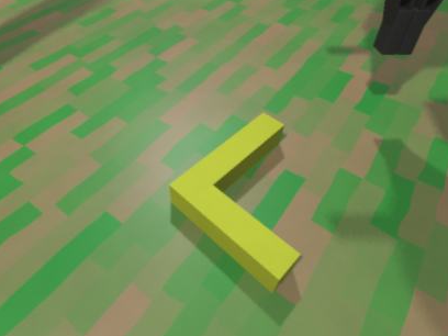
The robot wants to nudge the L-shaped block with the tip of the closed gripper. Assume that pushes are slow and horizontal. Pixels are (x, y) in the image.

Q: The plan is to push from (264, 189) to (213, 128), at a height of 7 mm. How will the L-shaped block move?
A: It slides, and turns counterclockwise by about 30° (seen from above).
